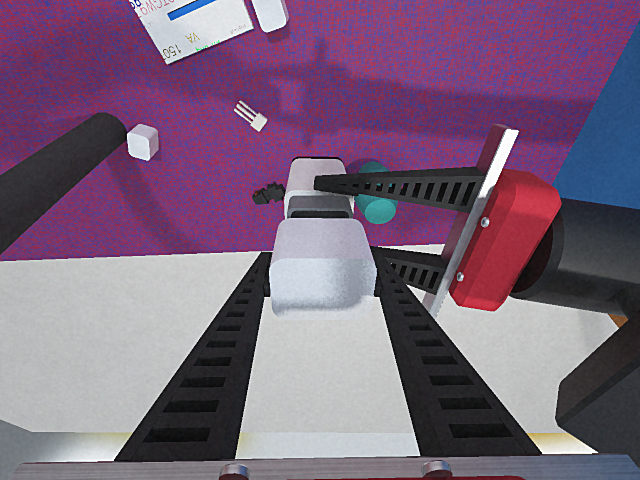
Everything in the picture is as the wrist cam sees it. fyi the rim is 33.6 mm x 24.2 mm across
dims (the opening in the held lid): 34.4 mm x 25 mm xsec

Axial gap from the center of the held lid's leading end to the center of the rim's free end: 16.5 mm
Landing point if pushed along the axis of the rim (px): (319, 229)
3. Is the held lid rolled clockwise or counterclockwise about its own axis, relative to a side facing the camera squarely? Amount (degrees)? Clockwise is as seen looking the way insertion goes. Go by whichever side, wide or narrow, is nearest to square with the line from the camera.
3.6° clockwise
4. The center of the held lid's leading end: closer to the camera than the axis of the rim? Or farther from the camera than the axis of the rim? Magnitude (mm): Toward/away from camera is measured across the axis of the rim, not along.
0.2 mm farther
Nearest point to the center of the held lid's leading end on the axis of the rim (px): (320, 246)
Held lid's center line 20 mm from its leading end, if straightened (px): (321, 271)
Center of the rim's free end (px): (319, 229)
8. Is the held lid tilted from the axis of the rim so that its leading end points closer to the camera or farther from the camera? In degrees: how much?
0.0°
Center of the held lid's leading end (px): (320, 246)
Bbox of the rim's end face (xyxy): [286, 207, 353, 249]
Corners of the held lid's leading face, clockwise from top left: (277, 217), (364, 218), (359, 272), (280, 271)
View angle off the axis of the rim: 28.6°
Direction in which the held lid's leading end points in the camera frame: [-0.02, -0.51, 0.86]
